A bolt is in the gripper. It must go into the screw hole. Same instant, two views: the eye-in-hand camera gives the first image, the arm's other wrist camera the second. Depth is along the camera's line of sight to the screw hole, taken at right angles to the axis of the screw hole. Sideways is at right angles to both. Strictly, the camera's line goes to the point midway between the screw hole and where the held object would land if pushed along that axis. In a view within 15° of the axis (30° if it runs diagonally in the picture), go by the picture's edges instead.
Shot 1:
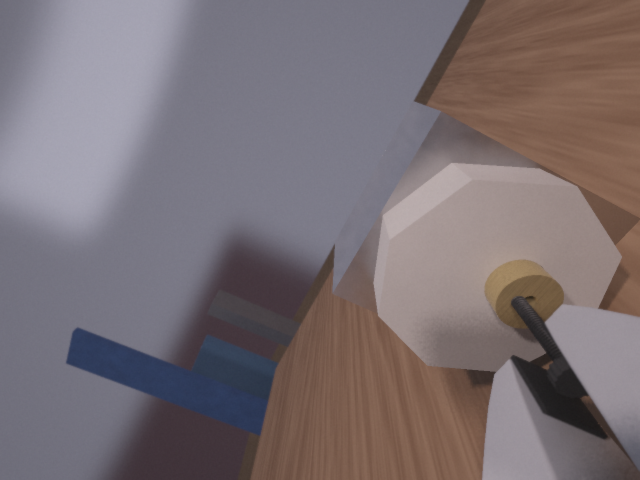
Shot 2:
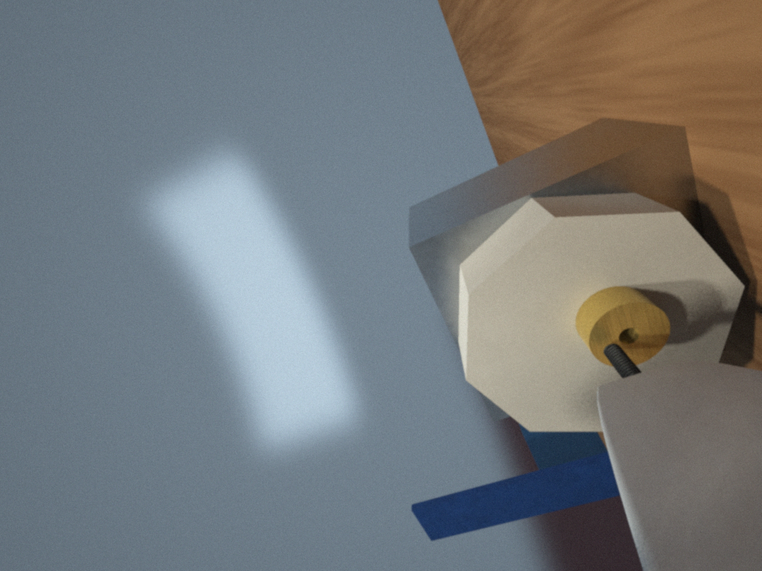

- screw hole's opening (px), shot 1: [529, 302]
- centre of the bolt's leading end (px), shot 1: [517, 301]
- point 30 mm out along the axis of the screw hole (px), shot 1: [597, 386]
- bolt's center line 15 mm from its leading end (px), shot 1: [545, 337]
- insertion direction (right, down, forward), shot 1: [0.07, -0.42, 0.90]
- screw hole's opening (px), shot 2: [628, 336]
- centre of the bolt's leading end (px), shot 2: [611, 350]
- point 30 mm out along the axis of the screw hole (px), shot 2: [712, 427]
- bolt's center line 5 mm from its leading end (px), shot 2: [621, 362]
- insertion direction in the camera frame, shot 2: [0.07, -0.42, 0.90]
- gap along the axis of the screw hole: 3 mm
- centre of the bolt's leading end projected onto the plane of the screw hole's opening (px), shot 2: [606, 343]
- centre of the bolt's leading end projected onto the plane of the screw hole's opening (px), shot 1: [513, 296]
